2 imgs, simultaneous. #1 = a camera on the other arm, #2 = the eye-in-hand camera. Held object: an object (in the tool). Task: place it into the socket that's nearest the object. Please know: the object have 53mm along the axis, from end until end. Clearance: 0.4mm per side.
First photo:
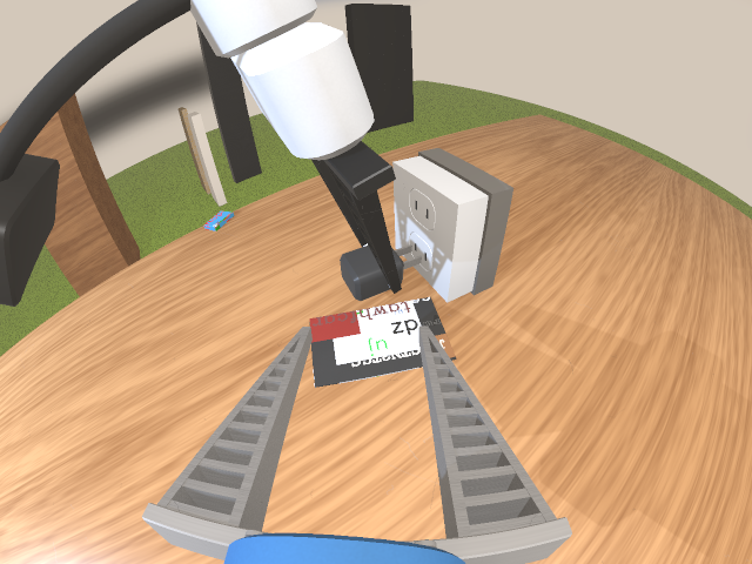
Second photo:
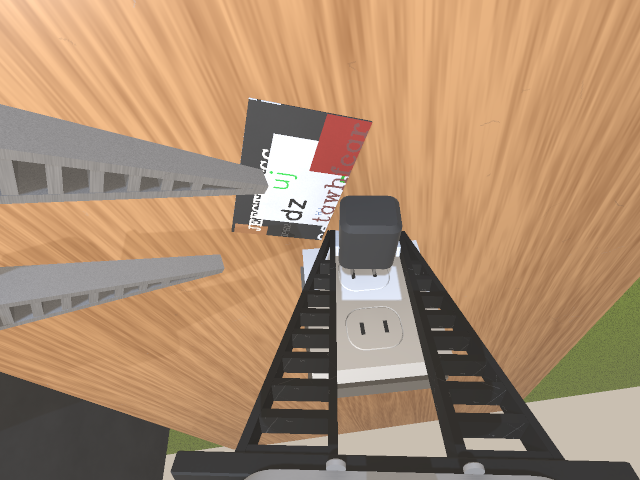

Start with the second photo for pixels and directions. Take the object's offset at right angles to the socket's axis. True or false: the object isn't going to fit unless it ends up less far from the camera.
False
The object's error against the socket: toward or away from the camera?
Toward
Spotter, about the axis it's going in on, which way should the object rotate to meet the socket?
Counterclockwise
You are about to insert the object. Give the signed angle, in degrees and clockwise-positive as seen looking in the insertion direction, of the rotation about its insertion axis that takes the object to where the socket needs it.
-7°
